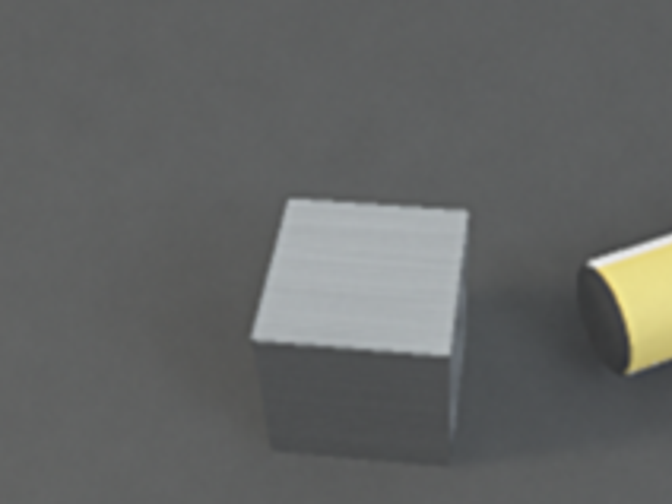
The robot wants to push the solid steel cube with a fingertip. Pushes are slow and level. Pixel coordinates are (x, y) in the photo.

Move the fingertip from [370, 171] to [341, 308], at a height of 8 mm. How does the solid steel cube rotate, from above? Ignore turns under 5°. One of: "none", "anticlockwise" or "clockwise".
anticlockwise
